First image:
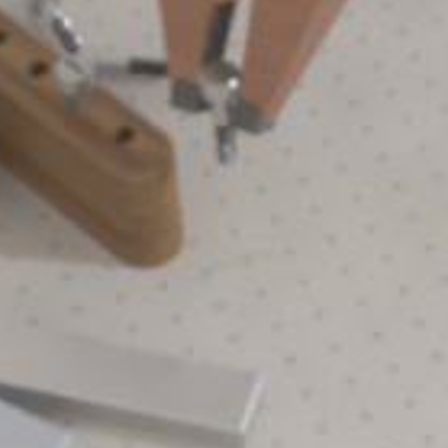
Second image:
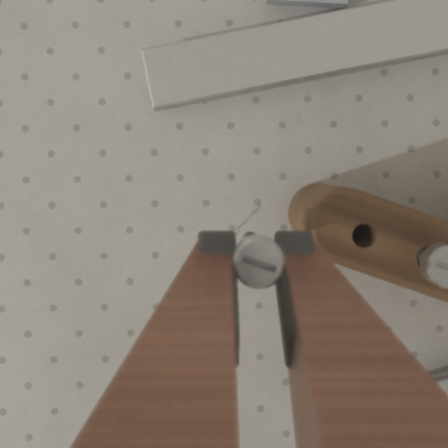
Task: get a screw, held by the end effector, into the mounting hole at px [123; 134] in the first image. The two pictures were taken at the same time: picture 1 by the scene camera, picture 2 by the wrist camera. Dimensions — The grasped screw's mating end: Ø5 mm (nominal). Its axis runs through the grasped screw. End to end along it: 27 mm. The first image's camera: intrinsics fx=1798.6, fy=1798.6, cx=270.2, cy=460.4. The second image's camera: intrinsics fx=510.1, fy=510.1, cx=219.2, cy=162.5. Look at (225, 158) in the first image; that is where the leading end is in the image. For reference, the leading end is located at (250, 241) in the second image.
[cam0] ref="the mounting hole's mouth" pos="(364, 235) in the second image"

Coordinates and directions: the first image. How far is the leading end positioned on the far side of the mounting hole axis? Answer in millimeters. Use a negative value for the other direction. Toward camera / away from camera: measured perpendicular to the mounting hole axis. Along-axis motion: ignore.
-14
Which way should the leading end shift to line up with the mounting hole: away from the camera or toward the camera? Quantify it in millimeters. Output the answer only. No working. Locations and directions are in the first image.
Away, 14 mm
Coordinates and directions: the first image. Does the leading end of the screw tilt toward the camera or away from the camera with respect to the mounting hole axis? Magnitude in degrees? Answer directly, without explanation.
0.0 deg
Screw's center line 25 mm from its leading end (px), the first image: (219, 78)
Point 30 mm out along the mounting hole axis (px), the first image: (110, 39)
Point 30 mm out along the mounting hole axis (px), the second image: (410, 258)
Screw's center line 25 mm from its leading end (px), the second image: (258, 262)
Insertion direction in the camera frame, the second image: [0.00, 0.00, 1.00]
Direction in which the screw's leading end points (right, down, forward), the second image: [0.00, 0.00, 1.00]
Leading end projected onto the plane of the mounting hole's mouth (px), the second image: (249, 240)
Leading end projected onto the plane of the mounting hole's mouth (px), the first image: (226, 167)
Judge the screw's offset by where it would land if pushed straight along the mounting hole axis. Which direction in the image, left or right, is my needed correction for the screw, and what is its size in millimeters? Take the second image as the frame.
Right, 28 mm
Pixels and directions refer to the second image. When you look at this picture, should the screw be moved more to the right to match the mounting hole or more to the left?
right
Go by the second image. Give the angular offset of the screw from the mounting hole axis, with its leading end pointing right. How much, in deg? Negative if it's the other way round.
0.0
